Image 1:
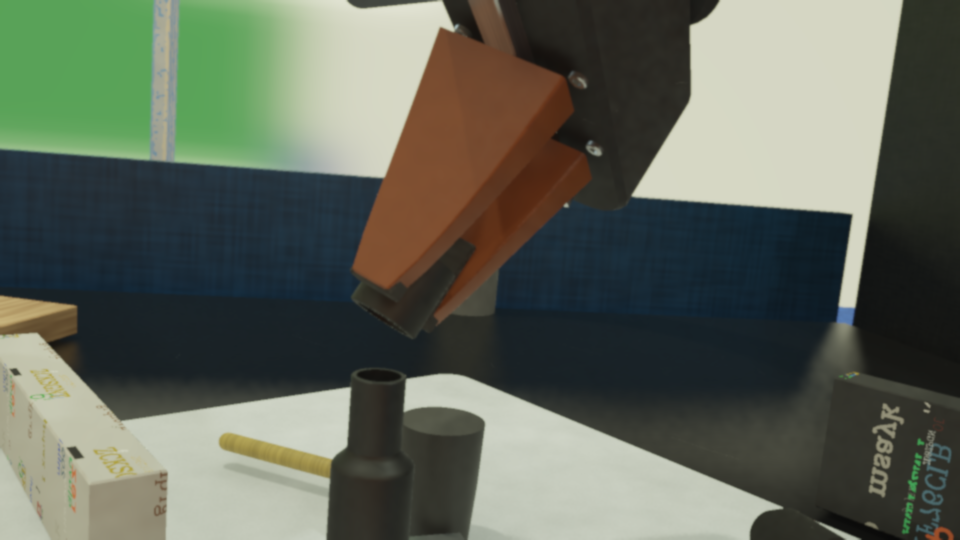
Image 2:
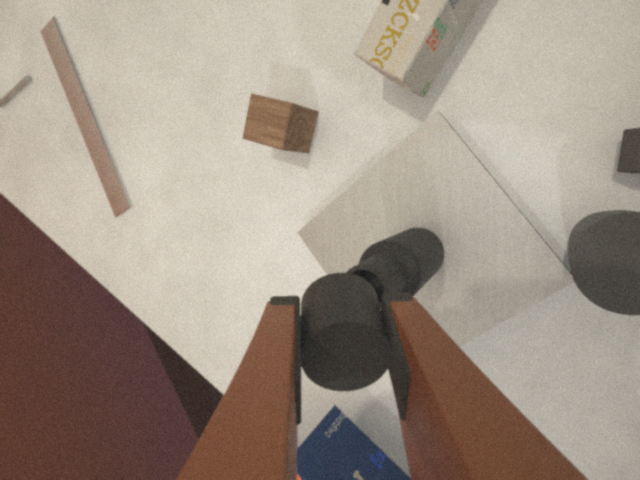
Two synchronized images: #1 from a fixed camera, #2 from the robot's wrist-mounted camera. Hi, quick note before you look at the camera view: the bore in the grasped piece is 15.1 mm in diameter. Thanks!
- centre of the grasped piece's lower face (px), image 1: [382, 318]
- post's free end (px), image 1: [379, 375]
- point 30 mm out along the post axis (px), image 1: [387, 260]
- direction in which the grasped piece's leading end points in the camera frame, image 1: [-0.53, 0.83, -0.18]
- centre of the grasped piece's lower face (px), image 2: [339, 304]
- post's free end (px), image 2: [363, 289]
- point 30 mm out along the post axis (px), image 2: [316, 321]
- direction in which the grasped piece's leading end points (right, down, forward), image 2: [-0.04, -0.46, 0.89]
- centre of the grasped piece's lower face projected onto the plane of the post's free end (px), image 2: [360, 290]
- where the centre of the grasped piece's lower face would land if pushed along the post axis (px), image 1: [378, 376]
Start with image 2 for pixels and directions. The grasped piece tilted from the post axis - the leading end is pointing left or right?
left
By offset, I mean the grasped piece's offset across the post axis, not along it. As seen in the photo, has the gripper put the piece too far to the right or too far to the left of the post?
It has put it too far to the left.
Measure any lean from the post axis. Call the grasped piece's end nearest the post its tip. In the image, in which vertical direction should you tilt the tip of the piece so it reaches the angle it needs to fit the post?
Down
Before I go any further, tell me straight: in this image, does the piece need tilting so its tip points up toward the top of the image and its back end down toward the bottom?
No
